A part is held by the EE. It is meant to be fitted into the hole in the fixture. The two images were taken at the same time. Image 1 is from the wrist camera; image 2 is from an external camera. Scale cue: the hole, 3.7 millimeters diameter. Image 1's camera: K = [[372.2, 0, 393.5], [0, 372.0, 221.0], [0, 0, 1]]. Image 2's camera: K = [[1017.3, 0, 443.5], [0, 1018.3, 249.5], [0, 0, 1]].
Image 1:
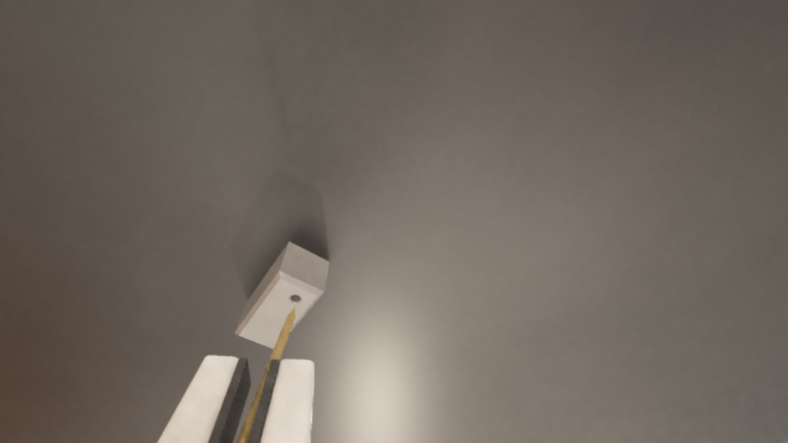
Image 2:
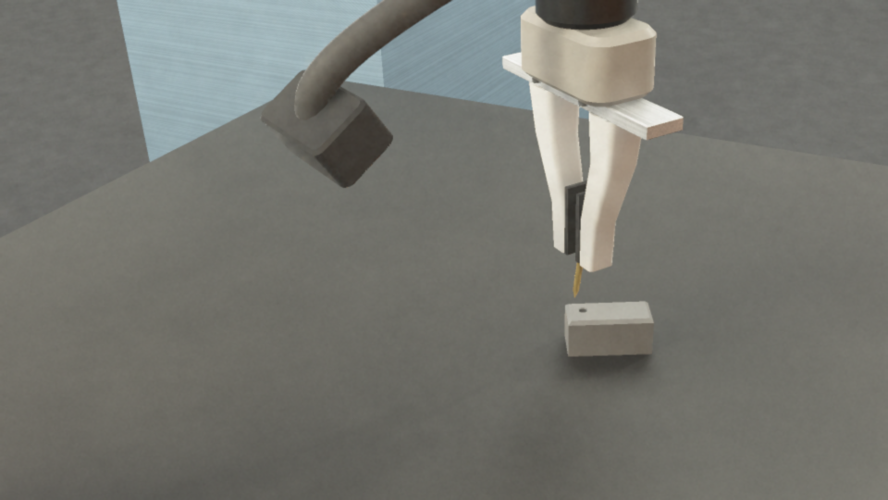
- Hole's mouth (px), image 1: [295, 299]
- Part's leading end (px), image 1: [294, 307]
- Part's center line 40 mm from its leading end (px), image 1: [248, 428]
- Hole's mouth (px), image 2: [582, 310]
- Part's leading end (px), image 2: [574, 297]
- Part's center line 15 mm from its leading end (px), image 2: [579, 270]
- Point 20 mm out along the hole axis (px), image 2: [583, 273]
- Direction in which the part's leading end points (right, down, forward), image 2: [-0.06, 0.84, 0.54]
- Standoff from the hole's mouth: 7.5 mm
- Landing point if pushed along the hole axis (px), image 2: [574, 311]
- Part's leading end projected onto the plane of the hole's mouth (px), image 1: [298, 292]

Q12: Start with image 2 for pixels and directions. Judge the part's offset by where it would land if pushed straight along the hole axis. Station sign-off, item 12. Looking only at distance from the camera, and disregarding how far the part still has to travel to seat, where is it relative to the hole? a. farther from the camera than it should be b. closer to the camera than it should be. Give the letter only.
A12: b

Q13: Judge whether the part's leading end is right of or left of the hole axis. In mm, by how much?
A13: Left, 3.8 mm

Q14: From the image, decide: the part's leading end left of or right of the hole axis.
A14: Left
